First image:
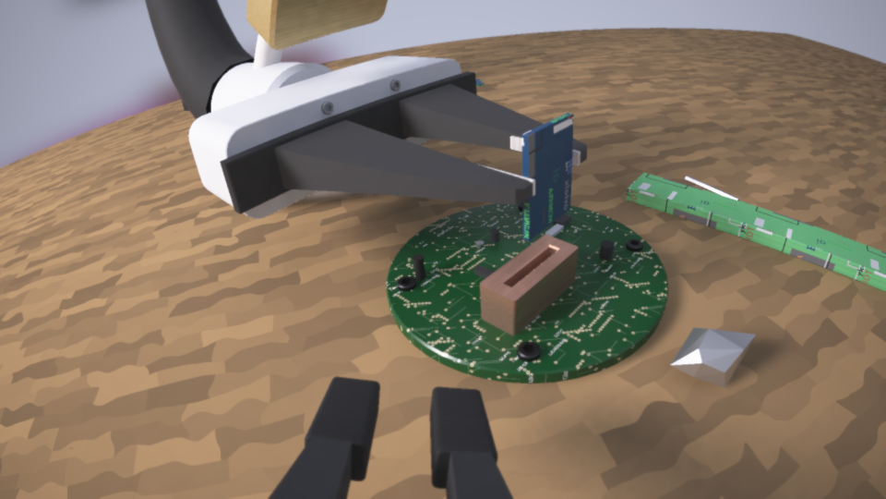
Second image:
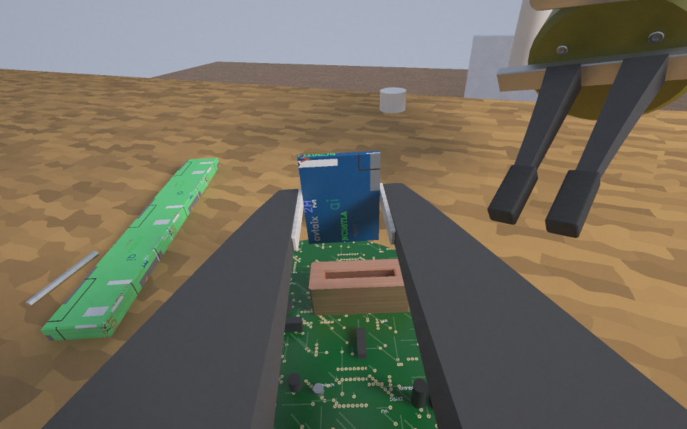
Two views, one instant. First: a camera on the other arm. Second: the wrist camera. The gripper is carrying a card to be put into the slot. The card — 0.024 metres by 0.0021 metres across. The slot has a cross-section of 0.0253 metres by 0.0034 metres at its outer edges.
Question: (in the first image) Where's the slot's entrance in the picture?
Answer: (531, 264)
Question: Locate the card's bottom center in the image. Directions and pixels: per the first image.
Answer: (548, 223)
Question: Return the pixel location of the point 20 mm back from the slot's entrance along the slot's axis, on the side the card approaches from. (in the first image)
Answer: (532, 208)
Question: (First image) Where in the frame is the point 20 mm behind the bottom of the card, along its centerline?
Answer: (549, 163)
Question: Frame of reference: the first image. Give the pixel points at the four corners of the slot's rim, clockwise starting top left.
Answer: (502, 281), (549, 245), (557, 248), (511, 286)
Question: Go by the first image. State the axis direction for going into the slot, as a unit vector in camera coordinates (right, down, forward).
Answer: [0.09, 0.84, 0.54]
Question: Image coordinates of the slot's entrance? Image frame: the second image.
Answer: (359, 273)
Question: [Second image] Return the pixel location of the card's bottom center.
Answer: (343, 240)
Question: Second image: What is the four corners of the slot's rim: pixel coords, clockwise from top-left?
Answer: (324, 271), (393, 268), (395, 275), (324, 278)
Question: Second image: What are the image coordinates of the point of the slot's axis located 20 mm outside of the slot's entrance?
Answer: (358, 228)
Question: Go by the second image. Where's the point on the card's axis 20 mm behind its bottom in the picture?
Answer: (340, 190)
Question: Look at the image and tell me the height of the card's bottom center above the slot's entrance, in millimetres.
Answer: 13.4
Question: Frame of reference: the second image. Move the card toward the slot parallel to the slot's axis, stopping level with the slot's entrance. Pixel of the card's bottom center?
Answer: (345, 269)
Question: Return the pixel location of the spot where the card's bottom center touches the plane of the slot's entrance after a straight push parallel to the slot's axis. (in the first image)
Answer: (546, 259)
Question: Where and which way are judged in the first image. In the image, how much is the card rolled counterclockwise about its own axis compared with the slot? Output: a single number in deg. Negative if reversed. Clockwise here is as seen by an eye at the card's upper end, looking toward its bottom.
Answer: 1
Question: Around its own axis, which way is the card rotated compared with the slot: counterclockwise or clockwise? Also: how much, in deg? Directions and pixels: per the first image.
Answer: 1° counterclockwise
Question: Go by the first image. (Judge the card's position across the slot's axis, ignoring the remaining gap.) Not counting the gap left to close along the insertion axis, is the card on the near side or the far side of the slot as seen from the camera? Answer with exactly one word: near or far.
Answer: far
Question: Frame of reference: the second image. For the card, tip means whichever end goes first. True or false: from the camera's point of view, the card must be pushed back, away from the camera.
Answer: False
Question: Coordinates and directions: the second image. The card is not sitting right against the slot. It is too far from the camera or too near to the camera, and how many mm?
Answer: Too far from the camera, by 2.4 mm.
